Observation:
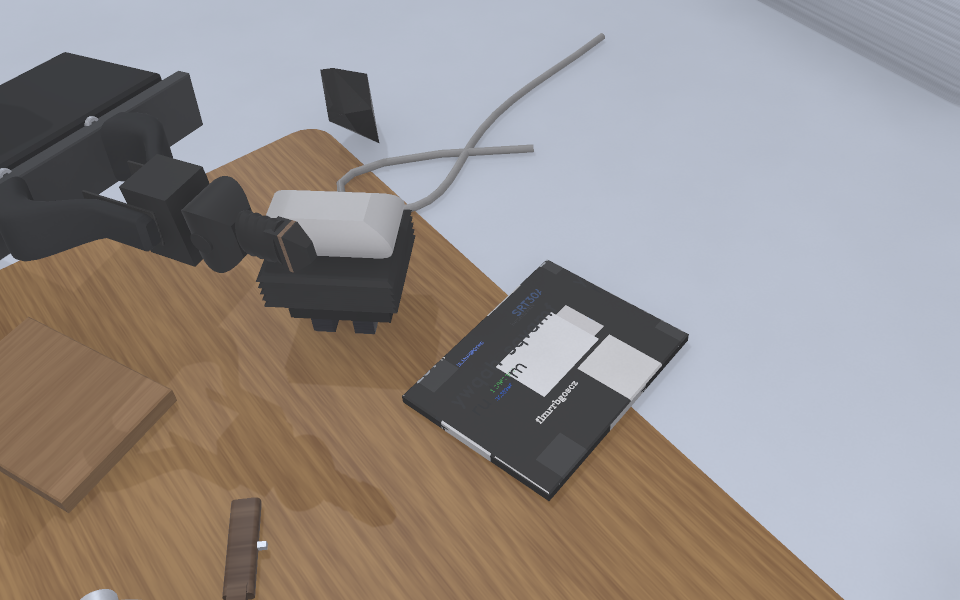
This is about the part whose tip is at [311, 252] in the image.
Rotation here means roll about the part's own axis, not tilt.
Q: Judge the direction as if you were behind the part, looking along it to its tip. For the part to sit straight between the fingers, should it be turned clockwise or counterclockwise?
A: counterclockwise

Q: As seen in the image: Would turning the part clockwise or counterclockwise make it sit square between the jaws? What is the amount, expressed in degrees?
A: clockwise, 7.2 degrees

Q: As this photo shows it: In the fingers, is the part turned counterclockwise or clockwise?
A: counterclockwise

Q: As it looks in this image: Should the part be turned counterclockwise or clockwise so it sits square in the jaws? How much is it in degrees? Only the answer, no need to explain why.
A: clockwise, 7.2 degrees
